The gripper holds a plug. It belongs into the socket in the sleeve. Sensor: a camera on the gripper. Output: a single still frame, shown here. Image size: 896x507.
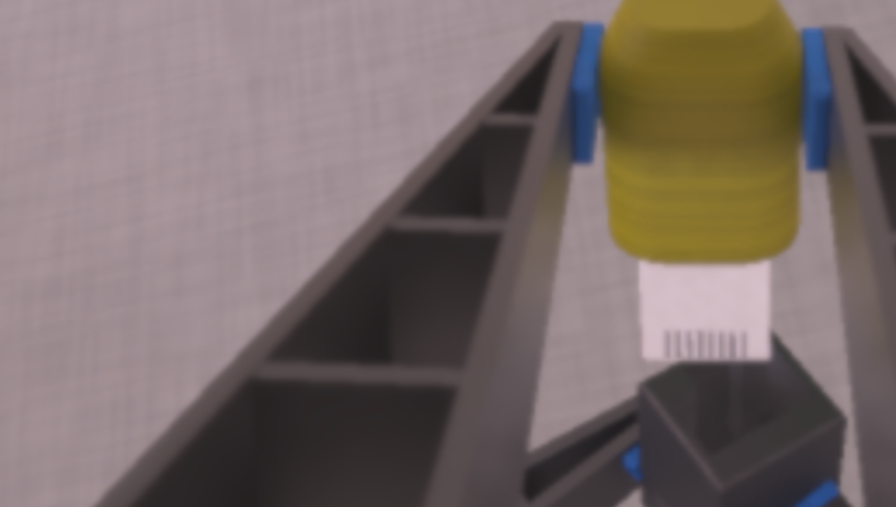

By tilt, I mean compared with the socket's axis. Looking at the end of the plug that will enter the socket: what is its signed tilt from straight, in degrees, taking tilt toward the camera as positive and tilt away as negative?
8°
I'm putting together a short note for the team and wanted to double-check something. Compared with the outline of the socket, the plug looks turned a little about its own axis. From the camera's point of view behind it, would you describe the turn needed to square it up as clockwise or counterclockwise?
Counterclockwise
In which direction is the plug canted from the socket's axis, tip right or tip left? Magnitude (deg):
2° right
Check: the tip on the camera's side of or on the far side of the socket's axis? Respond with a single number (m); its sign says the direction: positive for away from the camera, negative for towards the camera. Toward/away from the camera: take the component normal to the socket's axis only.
0.0016
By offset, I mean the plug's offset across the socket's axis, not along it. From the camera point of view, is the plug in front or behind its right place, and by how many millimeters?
Behind, 1.6 mm
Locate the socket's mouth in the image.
(741, 398)
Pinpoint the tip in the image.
(706, 335)
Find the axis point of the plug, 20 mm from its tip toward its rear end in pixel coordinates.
(702, 174)
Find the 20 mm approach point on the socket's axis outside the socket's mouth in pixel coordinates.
(747, 270)
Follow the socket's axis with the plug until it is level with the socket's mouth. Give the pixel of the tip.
(705, 382)
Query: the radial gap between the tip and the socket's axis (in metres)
0.0039
